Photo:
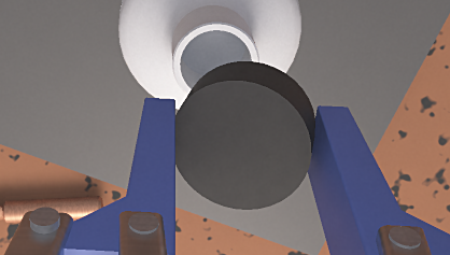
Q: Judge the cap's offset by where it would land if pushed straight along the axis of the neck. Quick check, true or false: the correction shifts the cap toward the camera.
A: True
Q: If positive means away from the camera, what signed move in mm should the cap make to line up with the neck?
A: -1.4 mm
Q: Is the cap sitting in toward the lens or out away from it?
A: out
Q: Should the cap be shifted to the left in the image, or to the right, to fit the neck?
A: It should be shifted to the left.
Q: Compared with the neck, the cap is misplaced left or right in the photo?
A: Right
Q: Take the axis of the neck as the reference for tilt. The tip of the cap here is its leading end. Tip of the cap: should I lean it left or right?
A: Left.
